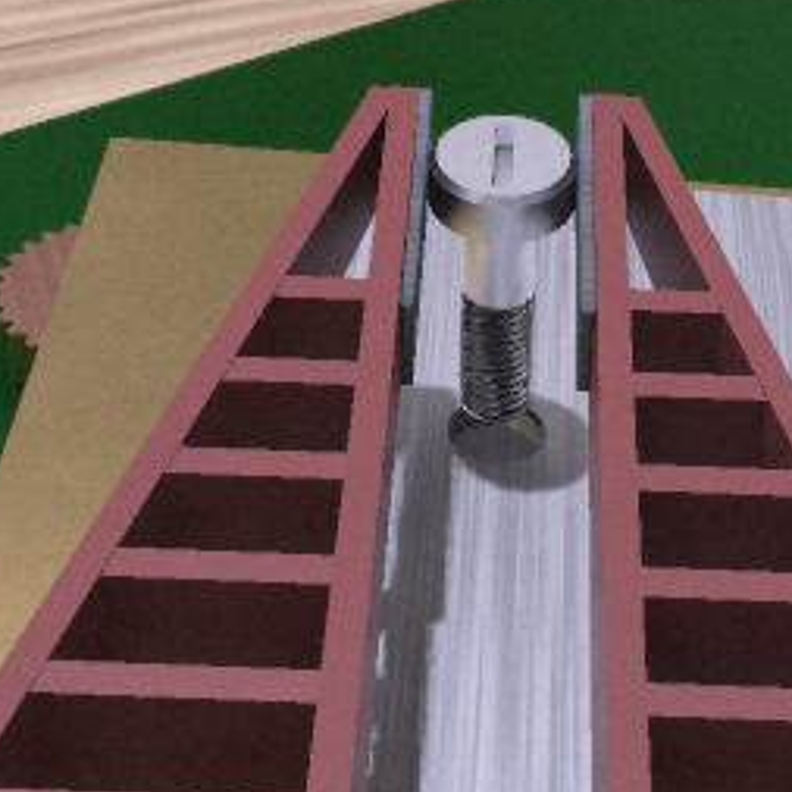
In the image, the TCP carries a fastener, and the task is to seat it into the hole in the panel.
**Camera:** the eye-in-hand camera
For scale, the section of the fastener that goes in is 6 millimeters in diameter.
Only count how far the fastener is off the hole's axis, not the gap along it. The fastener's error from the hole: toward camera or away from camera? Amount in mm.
Away from camera, 3.4 mm.
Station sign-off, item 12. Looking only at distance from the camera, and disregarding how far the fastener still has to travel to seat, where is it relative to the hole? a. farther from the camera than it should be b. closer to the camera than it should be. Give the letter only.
a
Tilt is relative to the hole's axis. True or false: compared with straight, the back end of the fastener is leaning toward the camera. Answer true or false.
true
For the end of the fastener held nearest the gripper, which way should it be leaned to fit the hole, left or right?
right
